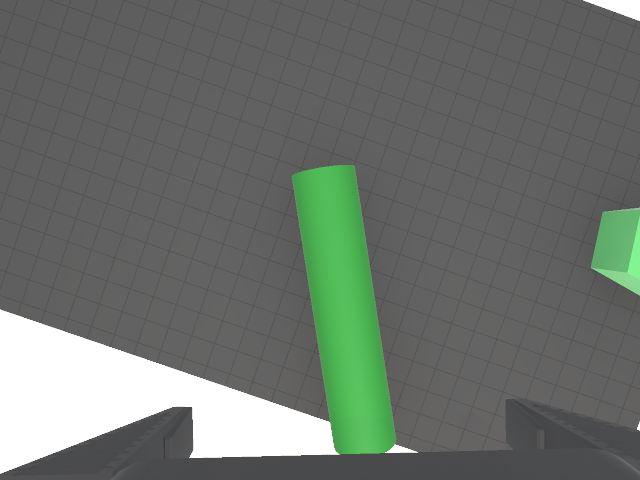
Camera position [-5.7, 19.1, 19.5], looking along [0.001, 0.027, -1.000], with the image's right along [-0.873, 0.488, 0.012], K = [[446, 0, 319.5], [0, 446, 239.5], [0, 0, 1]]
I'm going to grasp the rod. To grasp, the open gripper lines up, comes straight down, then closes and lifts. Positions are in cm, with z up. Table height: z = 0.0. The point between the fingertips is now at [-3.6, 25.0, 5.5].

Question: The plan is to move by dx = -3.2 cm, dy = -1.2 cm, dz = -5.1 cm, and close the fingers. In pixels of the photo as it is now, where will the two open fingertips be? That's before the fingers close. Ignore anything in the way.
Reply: [276, 315] and [506, 310]

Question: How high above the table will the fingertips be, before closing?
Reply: 0.4 cm

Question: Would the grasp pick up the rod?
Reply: Yes
